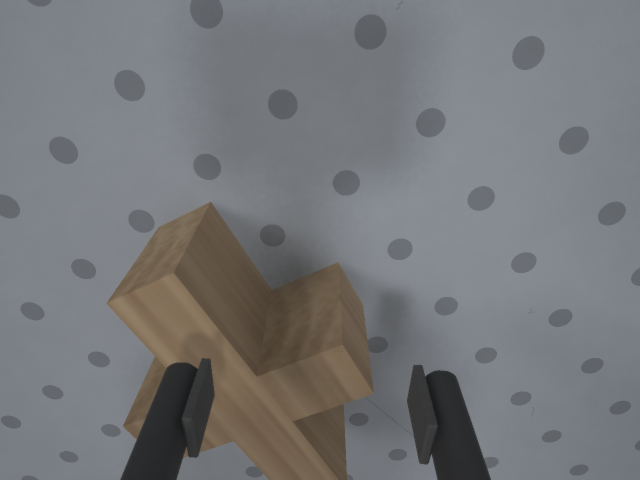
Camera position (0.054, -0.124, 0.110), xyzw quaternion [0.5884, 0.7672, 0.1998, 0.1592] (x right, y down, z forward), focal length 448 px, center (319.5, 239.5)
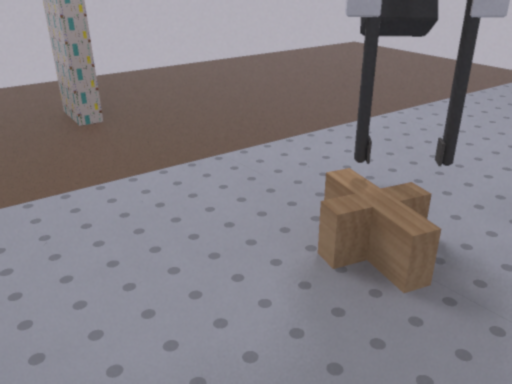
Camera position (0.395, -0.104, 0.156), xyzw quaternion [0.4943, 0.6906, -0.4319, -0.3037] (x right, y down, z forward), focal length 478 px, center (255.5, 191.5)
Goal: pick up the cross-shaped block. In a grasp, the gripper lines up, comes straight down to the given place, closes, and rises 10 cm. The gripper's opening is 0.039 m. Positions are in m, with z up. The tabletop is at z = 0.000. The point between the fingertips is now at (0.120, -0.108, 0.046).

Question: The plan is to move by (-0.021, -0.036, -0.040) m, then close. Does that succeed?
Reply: No

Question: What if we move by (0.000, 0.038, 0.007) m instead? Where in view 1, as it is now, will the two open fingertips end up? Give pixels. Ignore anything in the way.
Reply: (400, 442) and (600, 448)

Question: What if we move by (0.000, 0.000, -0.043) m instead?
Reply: (246, 259) and (384, 264)

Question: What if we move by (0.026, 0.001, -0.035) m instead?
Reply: (229, 347) and (362, 352)
